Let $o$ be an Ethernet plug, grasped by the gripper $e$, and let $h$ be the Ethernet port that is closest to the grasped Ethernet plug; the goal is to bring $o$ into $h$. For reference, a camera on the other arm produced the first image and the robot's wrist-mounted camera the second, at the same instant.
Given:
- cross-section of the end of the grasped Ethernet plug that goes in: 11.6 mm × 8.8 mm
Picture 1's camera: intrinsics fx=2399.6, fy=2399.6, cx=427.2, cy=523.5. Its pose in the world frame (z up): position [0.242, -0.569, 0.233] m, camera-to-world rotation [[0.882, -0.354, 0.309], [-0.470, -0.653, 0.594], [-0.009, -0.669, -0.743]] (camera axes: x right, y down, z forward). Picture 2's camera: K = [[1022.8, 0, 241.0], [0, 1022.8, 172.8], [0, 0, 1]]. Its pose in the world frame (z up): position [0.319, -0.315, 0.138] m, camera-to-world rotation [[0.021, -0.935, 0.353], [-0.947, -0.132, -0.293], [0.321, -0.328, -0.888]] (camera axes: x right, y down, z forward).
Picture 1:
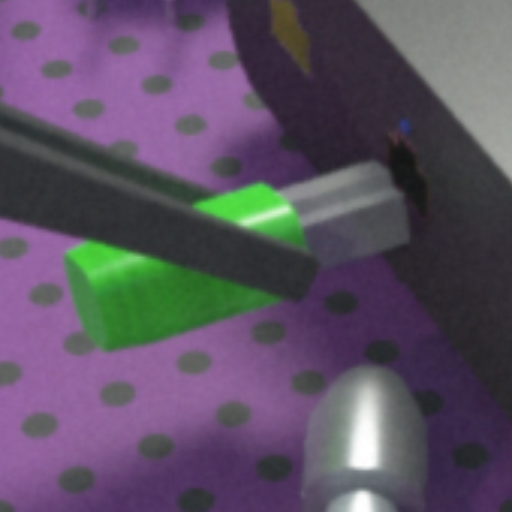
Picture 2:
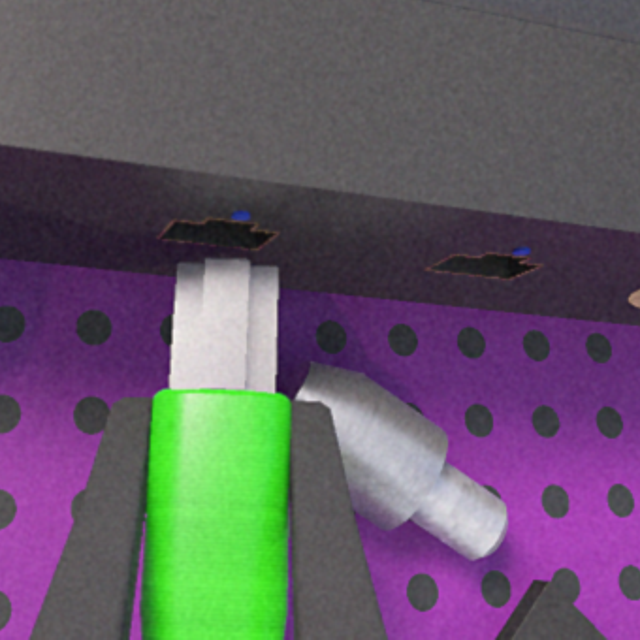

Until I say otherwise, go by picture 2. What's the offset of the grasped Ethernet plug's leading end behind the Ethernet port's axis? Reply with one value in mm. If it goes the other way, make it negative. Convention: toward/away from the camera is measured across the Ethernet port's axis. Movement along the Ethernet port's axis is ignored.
2.0

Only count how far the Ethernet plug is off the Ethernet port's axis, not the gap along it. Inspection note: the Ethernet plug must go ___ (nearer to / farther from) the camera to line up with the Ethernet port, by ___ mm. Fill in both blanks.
Nearer to, 2.0 mm

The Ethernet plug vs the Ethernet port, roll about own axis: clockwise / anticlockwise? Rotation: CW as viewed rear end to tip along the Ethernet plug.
anticlockwise

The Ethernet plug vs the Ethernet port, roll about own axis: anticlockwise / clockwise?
anticlockwise

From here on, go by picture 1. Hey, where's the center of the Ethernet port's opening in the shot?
[408, 178]

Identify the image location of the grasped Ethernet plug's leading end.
[389, 204]

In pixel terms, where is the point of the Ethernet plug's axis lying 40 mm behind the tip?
[107, 295]

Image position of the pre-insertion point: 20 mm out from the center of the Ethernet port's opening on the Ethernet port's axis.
[272, 225]

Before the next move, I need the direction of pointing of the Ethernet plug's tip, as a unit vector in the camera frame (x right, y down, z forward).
[0.89, -0.33, 0.31]

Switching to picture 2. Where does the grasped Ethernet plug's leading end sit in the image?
[228, 271]

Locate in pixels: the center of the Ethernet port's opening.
[217, 235]

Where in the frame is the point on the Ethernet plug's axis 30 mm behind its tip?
[216, 539]

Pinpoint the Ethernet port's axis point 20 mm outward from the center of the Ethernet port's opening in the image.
[212, 407]

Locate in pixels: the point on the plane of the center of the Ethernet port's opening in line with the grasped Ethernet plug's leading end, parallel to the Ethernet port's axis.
[229, 240]

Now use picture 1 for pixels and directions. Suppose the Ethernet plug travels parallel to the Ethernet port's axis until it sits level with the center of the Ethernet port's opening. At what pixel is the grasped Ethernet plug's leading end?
[415, 195]
